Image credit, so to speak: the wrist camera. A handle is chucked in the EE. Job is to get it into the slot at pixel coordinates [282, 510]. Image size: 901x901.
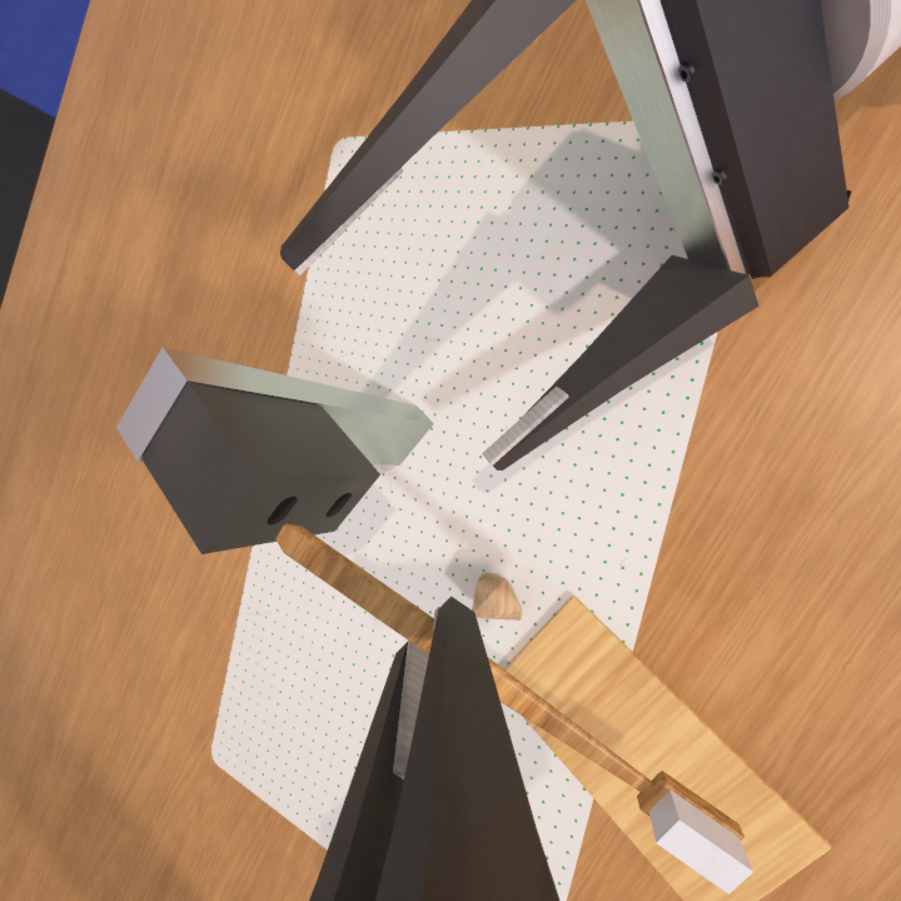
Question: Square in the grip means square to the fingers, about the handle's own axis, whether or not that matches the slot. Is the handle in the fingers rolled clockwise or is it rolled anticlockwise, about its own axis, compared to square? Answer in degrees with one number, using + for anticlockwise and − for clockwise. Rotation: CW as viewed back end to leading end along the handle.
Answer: -1
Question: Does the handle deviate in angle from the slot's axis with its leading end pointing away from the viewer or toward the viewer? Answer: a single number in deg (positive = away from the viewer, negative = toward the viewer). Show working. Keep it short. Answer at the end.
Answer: If it were straight, the handle would be seen about 65° from end-on
It's seen about 77° from end-on
Its back end leans 77 - 65 = 12° away from the viewer, so its leading end points toward the viewer
Answer: -12
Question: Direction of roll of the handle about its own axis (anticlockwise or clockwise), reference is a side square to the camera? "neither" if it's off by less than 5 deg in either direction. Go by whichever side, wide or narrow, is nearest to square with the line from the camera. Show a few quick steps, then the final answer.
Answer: Across its leading end, its midline runs from (276, 539) to (285, 523)
Square to the camera, that would run from (274, 539) to (287, 523)
So it's rolled about 32° anticlockwise
Answer: anticlockwise
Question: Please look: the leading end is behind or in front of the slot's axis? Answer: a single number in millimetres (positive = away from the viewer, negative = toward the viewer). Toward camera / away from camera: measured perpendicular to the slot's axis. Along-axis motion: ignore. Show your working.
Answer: Leading end at (281, 531), slot at (282, 510)
Gap along the axis ≈ 10.7 mm
Pushed straight in, it lands at (261, 504)
Its miss has a component of 17.0 px toward the viewer
Scale that way ≈ 1.57 px/mm
Offset = 17.0 / 1.57 = 10.8 mm
Answer: -10.8
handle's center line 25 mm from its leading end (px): (353, 582)
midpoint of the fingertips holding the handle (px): (434, 629)
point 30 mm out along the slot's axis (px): (337, 585)
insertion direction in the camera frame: [-0.65, -0.68, 0.35]
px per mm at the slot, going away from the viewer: 1.5
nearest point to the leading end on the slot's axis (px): (301, 536)
